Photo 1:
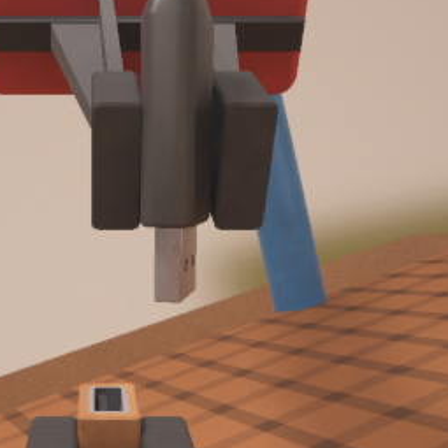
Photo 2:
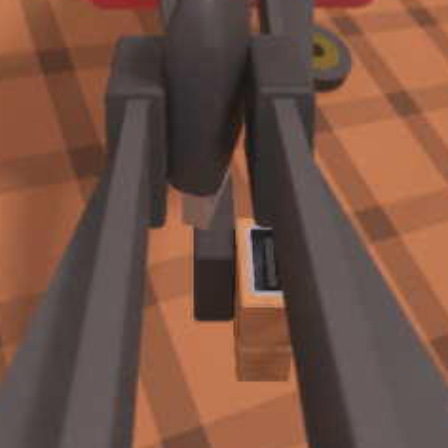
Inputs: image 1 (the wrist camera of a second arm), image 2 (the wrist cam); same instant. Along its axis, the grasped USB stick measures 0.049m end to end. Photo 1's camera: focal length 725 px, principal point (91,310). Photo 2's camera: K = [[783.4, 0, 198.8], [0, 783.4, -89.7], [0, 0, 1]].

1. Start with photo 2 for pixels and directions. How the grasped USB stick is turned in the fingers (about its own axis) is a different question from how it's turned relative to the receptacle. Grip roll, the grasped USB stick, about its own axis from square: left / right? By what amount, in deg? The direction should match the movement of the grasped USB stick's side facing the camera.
Left, 19 deg
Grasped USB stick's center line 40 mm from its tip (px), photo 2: (211,16)
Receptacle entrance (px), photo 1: (108,399)
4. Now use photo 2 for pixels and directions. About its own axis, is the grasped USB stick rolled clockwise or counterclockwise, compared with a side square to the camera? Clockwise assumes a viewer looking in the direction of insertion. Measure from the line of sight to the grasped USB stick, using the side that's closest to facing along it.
Clockwise
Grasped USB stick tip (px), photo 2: (206,198)
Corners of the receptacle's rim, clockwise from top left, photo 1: (93,387), (120,387), (124,411), (94,411)
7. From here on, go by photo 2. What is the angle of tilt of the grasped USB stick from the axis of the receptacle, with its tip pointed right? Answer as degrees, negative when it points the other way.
0
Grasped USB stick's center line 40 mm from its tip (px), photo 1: (179,41)
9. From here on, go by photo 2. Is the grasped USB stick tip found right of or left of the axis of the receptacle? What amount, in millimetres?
Left, 11.0 mm
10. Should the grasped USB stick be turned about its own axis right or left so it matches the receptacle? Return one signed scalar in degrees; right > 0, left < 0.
19
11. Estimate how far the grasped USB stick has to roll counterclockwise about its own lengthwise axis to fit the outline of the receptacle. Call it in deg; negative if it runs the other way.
19
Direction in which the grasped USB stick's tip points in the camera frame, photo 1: [0.01, 0.98, 0.20]
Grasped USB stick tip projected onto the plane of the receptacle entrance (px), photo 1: (172,398)
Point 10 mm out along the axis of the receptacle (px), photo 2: (268,224)
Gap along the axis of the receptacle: 17.7 mm
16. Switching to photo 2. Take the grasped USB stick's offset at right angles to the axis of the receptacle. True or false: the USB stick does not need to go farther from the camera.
False
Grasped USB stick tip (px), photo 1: (175,296)
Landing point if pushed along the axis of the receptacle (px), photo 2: (205,261)
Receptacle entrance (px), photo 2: (265,259)
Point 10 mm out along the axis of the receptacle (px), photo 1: (108,342)
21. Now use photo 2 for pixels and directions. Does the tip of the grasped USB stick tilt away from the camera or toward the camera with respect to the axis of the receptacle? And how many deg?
0 deg
